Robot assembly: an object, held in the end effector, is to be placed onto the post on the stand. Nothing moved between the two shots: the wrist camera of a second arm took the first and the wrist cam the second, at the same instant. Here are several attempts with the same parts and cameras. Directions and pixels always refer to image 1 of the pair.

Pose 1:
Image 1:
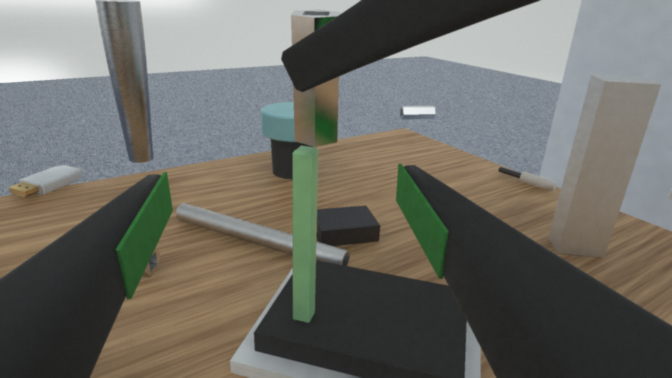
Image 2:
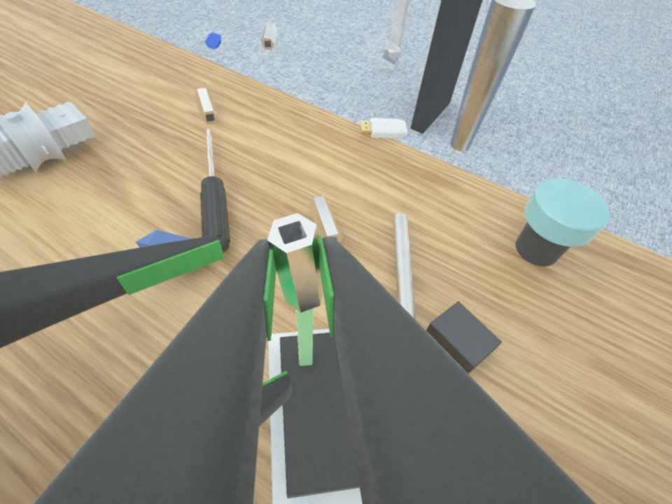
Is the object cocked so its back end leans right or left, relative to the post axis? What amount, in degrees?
1° left

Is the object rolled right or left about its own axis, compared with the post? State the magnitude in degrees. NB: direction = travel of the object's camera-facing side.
14° right

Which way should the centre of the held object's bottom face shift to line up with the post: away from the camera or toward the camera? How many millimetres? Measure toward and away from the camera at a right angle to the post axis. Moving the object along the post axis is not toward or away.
1.1 mm away

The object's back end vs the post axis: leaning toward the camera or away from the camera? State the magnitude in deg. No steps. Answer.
5° toward

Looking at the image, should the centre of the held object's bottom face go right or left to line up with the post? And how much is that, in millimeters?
3.3 mm left
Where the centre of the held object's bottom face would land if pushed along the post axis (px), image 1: [316, 150]

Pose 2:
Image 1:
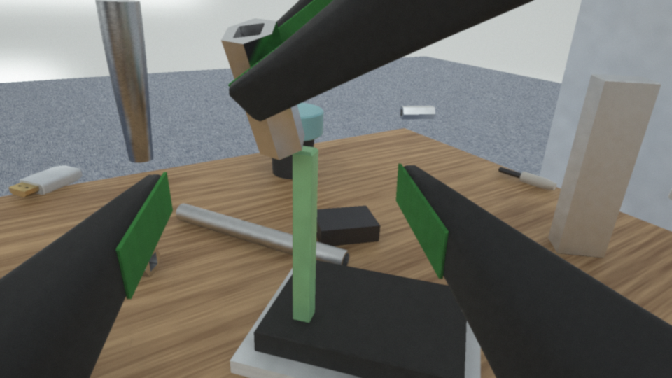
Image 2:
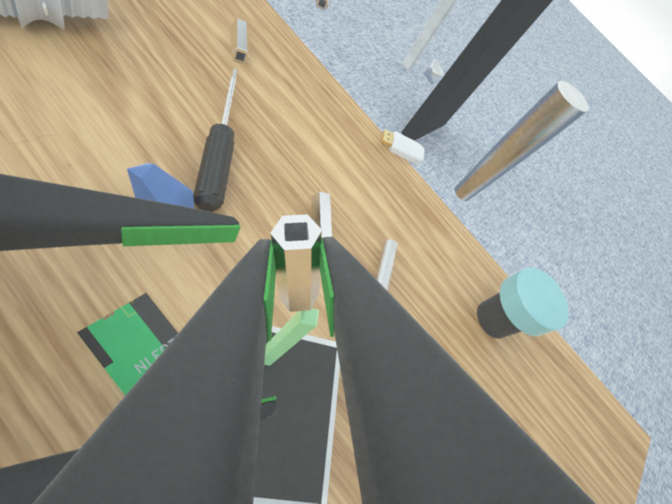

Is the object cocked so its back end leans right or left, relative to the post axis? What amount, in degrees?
12° left

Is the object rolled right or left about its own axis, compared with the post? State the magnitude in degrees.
12° right

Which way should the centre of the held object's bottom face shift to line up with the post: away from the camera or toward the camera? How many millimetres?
3.7 mm away

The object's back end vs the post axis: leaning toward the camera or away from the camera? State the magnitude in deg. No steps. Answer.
18° toward

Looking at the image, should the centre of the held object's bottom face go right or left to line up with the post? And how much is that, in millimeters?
6.7 mm right
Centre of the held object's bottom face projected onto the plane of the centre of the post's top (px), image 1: [283, 152]

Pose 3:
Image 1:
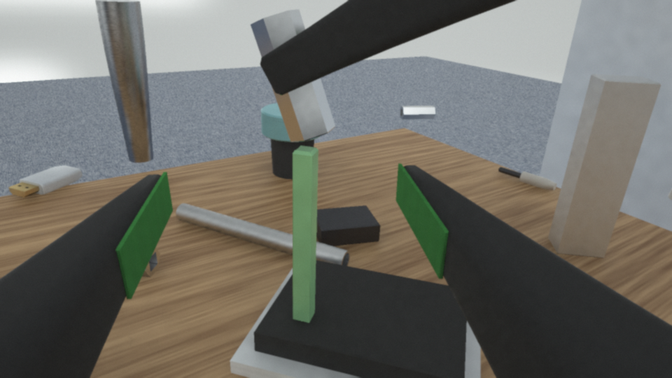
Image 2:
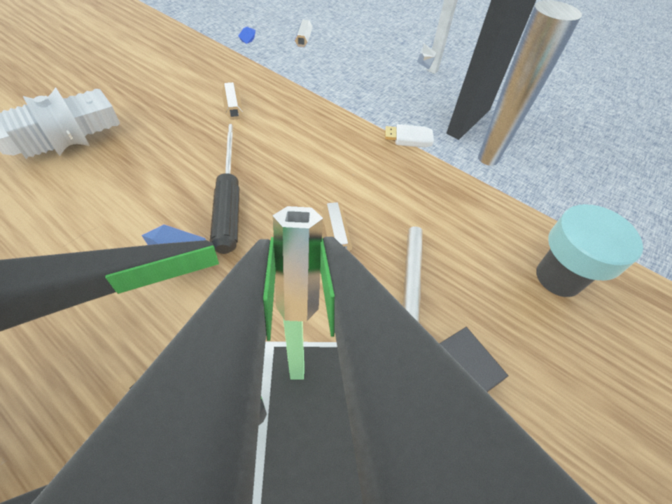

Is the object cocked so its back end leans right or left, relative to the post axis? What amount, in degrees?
19° left

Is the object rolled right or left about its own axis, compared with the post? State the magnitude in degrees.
2° left

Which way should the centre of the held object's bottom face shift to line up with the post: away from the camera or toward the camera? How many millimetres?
1.2 mm toward

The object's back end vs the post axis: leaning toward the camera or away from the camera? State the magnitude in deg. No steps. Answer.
8° away

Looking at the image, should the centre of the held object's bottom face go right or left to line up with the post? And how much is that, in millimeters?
2.3 mm left
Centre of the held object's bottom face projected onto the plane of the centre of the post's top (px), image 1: [313, 147]
